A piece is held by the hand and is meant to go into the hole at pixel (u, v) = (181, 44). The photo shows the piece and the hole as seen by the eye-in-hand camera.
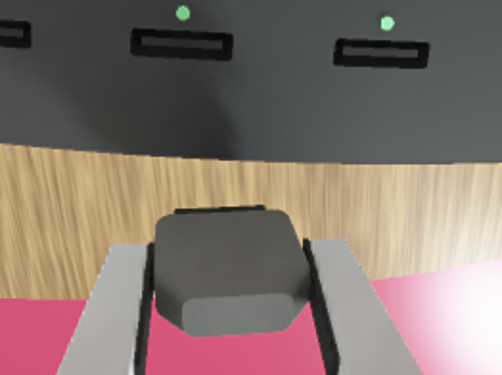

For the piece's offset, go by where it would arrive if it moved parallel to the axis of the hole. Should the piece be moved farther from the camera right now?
No

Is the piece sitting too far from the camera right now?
Yes

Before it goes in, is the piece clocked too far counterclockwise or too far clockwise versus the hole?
counterclockwise

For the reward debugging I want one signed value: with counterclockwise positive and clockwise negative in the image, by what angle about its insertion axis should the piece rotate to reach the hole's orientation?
-4°

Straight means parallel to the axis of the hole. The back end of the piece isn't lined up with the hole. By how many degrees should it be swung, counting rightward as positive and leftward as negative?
-4°

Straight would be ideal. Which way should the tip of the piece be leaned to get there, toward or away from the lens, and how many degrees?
Toward the lens, 7°

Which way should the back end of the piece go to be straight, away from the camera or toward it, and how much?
Away from the camera, 7 degrees.

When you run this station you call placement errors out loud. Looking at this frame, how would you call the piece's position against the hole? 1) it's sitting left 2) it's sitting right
2
